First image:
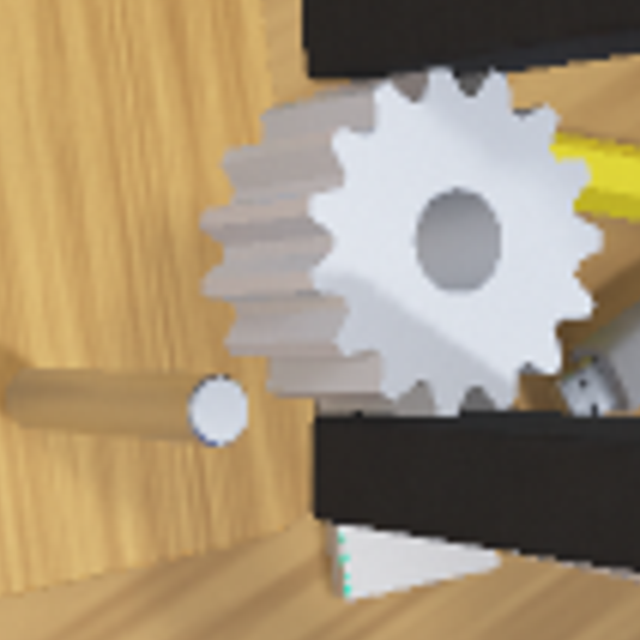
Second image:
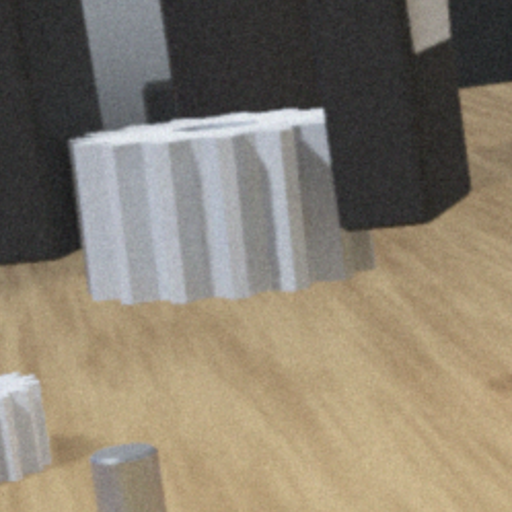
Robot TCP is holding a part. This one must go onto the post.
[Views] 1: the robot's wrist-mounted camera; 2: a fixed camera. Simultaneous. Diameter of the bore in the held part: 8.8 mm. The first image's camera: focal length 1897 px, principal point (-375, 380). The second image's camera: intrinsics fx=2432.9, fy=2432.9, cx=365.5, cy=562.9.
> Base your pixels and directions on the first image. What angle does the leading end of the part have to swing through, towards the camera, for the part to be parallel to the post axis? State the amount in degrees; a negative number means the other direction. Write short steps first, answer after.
If it were straight, the part would be seen about 39° from end-on
It's seen about 38° from end-on
Its rear end leans 39 - 38 = 1° towards the camera, so its leading end points away from the camera
Answer: +1
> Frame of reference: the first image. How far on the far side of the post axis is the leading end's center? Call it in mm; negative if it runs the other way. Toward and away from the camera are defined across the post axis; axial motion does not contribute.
0.0
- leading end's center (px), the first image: (339, 251)
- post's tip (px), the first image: (220, 410)
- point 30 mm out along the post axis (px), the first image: (436, 424)
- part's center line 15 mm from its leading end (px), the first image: (456, 241)
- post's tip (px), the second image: (122, 450)
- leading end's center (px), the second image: (232, 278)
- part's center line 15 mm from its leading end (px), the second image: (216, 129)
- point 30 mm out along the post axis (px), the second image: (79, 165)
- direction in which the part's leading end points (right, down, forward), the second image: [0.10, 0.96, 0.25]
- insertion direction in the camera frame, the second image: [0.12, 0.96, 0.27]
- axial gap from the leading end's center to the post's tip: 17.4 mm
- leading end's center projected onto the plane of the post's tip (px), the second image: (255, 445)
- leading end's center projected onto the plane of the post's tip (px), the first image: (222, 258)
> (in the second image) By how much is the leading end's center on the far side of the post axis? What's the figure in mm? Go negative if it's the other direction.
-6.3
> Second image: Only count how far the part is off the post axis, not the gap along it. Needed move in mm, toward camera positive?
-6.3 mm
